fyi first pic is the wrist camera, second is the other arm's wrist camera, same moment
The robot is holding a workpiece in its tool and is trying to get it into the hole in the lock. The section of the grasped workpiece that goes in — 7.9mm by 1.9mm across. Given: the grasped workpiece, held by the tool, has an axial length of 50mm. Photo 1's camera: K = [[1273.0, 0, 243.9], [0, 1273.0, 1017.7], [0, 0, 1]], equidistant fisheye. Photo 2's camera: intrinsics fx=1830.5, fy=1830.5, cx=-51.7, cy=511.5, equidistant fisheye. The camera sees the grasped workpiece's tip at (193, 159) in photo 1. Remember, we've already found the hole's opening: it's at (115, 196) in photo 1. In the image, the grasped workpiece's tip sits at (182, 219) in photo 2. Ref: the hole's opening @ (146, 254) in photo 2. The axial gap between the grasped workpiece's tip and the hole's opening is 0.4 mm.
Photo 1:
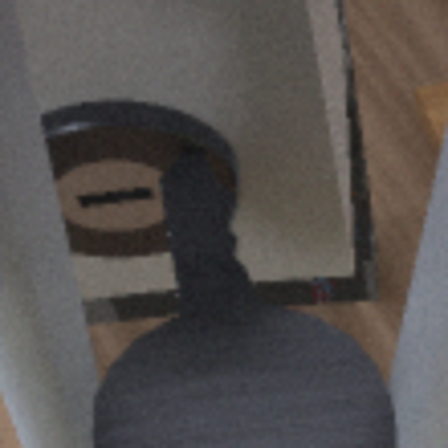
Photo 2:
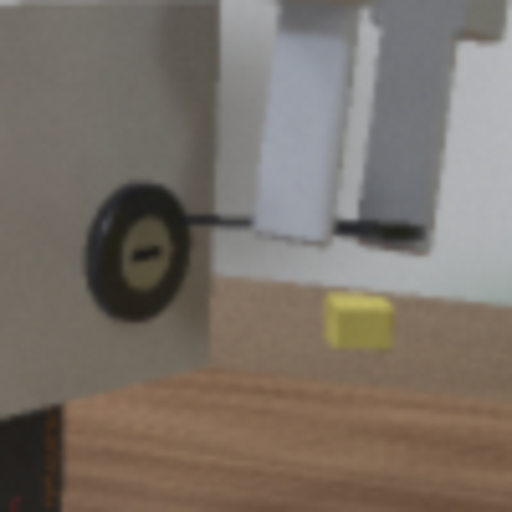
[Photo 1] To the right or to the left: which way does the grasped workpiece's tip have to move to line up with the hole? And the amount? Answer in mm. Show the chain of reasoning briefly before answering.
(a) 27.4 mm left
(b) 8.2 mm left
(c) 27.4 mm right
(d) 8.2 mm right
Tip at (193, 159), hole at (115, 196)
Gap along the axis ≈ 0.4 mm
Pushed straight in, it lands at (193, 156)
Its miss has a component of 76.9 px to the right
Scale that way ≈ 9.39 px/mm
Offset = 76.9 / 9.39 = 8.2 mm
Answer: b

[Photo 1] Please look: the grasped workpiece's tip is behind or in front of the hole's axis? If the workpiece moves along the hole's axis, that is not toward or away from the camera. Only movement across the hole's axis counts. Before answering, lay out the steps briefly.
Photo 1: tip at (193, 159), hole at (115, 196)
Photo 2: tip at (182, 219), hole at (146, 254)
Let g be the gap along the axis, d the offset away from photo 1's camera, and s the offset to the right in photo 1
s ≈ 8.2 mm
In photo 1 it looks -4.4 mm out along the axis: 0.81 g + 0.59 d - 0.02 s = -4.4
In photo 2 it looks -7.9 mm across the axis (down is positive): 1.0 d - 0.01 s = -7.9
Solving: g = 0.5 mm, d = -7.8 mm
Answer: In front

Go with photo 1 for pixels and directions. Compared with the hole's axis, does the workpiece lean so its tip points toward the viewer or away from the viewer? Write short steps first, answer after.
If it were straight, the workpiece would be seen about 52° from end-on
It's seen about 46° from end-on
Its tail end leans 52 - 46 = 6° toward the viewer, so its tip points away from the viewer
Answer: Away

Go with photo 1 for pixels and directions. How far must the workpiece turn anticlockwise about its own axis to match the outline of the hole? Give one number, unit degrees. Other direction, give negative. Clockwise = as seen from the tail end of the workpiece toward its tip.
9
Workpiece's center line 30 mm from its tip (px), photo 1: (235, 380)
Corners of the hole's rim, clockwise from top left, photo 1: (75, 195), (150, 185), (155, 197), (81, 207)
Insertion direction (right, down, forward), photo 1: [0.00, -1.00, -0.01]
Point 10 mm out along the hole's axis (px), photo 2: (186, 262)
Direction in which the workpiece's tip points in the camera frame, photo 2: [-0.78, -0.13, 0.61]
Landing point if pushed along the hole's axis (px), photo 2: (181, 219)
